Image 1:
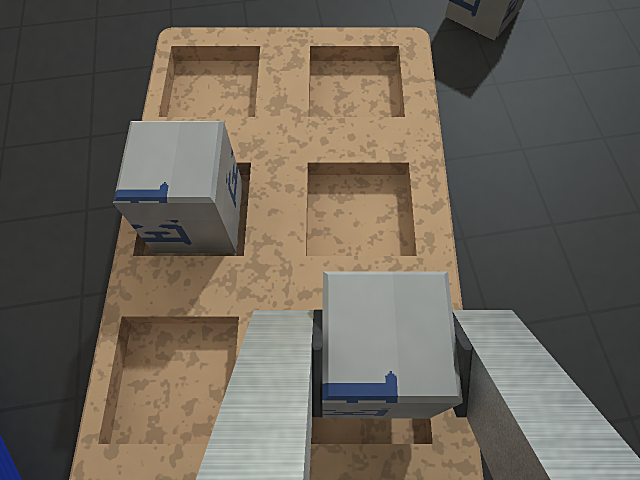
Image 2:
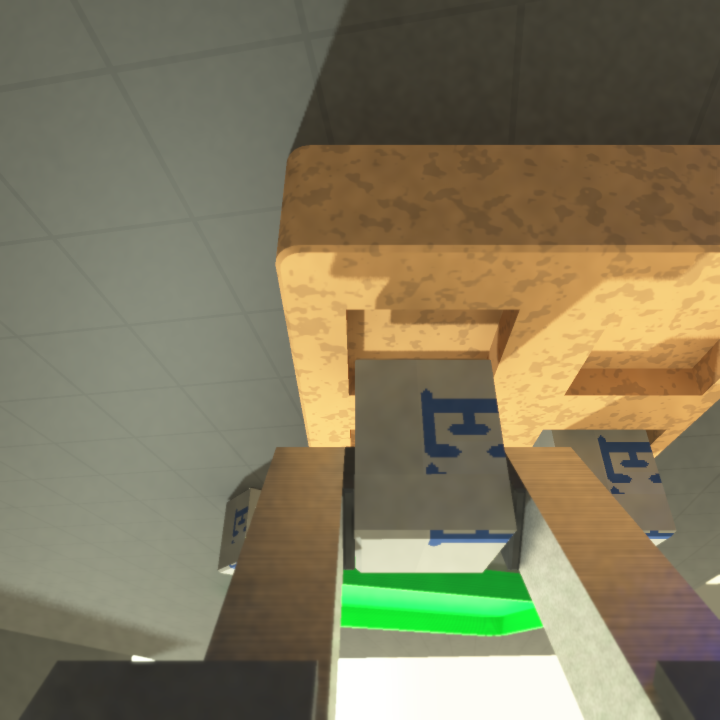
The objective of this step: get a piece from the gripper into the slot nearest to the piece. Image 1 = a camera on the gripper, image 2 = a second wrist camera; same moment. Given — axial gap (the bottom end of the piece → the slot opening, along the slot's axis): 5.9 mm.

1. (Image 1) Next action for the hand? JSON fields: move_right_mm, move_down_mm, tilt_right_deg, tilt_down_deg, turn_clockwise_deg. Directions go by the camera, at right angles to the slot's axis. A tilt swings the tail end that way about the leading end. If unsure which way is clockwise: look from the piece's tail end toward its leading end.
{"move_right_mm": -1.6, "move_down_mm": 1.5, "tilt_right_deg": 0, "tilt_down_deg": 0, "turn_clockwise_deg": 0}

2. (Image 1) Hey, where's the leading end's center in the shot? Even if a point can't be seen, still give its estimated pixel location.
x=374, y=365

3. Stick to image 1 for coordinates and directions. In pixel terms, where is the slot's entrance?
x=365, y=376

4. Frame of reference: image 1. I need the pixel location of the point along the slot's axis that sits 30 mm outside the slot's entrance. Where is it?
x=377, y=348

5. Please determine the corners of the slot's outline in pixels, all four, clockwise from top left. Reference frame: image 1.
x=304, y=316, x=421, y=316, x=432, y=443, x=301, y=443

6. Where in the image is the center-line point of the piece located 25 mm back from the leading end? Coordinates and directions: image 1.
x=386, y=338

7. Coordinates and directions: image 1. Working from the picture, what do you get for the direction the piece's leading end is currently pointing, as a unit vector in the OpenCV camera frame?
[0.00, 0.43, 0.90]

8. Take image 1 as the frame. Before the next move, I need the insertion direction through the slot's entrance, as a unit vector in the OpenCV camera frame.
[0.00, 0.43, 0.90]

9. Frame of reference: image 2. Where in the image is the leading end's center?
x=416, y=388

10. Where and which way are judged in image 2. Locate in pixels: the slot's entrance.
x=424, y=357

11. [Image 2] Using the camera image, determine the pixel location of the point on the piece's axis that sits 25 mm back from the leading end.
x=425, y=527

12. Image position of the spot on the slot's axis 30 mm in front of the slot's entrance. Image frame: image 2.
x=436, y=518

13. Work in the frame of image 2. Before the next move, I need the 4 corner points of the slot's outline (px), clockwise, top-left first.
x=345, y=309, x=520, y=309, x=486, y=395, x=348, y=395

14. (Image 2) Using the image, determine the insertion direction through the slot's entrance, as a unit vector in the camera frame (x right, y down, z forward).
[0.00, -0.84, 0.55]

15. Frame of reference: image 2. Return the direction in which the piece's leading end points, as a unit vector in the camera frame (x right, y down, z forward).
[0.00, -0.84, 0.55]

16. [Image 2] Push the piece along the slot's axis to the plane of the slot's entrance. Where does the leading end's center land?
x=415, y=361

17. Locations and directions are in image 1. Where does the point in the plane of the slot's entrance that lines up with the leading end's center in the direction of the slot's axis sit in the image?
x=371, y=370
